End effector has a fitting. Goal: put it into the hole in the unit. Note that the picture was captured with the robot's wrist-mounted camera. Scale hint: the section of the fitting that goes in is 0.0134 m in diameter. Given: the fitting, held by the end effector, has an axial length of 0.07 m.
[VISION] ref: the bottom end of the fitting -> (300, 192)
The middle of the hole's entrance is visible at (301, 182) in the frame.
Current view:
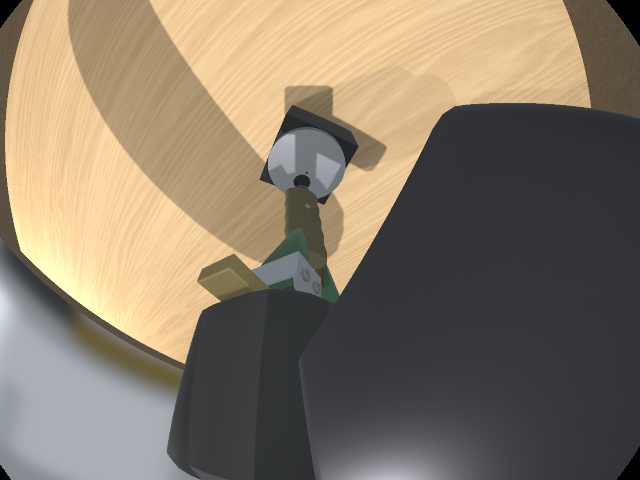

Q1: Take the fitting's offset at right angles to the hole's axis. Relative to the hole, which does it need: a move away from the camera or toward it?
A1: away
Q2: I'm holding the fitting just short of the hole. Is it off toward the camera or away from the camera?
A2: It's off toward the camera.
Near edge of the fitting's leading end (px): (301, 185)
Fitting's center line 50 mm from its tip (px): (304, 235)
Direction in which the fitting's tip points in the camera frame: [-0.09, -0.70, 0.71]
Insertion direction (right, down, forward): [0.01, -0.67, 0.74]
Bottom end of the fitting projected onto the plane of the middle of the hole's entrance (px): (302, 176)
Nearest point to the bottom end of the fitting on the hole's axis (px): (300, 198)
